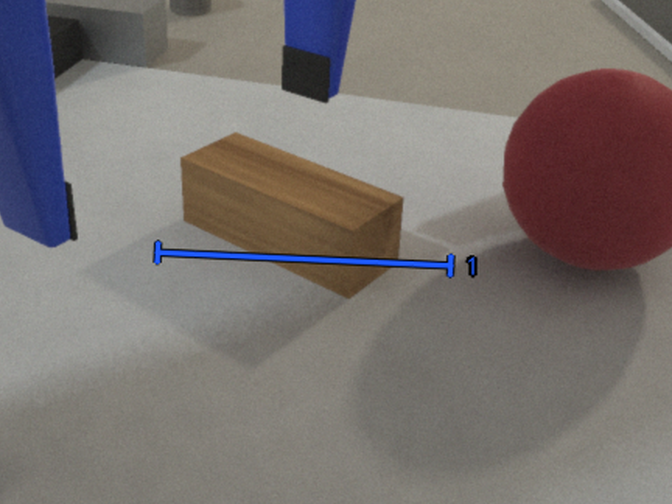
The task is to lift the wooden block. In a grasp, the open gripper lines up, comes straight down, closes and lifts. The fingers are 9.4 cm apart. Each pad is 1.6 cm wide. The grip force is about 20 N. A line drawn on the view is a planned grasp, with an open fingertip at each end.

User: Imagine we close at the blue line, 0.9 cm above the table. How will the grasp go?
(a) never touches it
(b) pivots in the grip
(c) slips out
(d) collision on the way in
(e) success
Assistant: c
